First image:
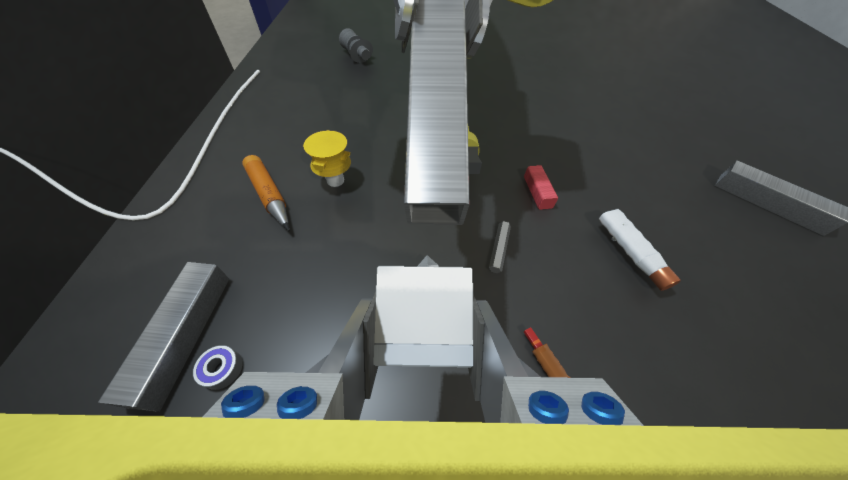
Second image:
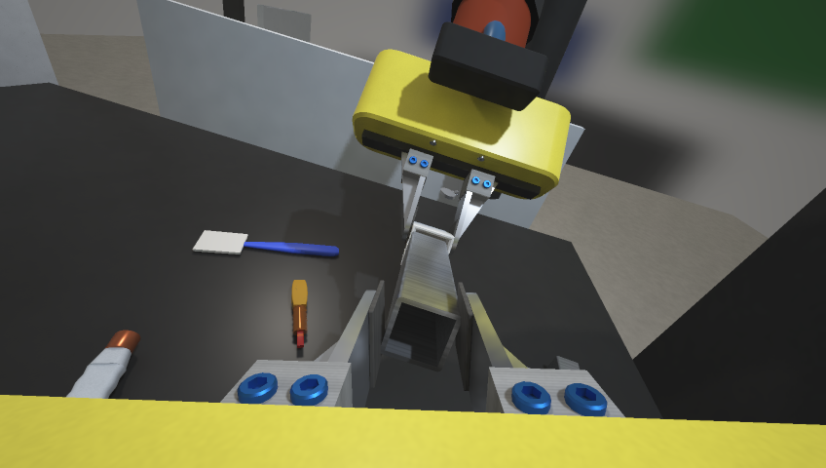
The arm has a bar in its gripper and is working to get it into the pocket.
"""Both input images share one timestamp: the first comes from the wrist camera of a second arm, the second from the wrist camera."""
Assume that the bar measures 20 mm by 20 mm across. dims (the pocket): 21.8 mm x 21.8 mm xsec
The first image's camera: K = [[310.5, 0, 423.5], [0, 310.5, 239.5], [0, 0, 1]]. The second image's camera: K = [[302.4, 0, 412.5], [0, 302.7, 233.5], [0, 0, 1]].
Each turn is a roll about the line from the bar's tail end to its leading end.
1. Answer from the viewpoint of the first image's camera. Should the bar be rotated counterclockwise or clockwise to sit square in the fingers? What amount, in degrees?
18° clockwise
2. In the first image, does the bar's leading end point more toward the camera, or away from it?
toward
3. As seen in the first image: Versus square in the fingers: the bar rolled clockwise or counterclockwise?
counterclockwise
